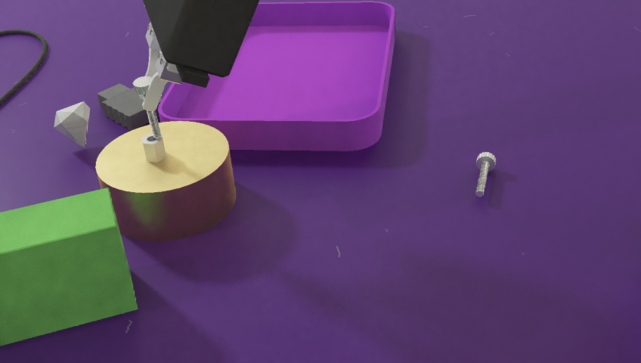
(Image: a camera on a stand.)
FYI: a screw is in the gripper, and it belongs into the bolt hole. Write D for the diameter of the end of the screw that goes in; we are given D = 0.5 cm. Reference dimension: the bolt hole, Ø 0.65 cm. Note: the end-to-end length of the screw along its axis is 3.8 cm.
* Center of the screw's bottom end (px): (157, 136)
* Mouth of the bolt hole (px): (152, 138)
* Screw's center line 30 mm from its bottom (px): (146, 93)
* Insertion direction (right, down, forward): [0.07, 0.83, 0.56]
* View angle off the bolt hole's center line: 60 degrees
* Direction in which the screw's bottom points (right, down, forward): [0.09, 0.79, 0.61]
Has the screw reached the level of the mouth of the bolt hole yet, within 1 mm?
Yes
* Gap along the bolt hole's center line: 1 mm
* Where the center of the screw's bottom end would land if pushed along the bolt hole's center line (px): (157, 137)
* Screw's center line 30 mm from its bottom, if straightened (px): (148, 91)
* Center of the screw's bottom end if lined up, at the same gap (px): (152, 137)
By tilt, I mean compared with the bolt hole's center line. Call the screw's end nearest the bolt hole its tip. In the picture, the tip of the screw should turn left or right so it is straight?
left
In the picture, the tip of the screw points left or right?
right
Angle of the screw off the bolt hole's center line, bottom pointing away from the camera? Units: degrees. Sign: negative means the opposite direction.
3
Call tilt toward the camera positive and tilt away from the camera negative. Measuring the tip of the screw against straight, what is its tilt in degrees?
-3°
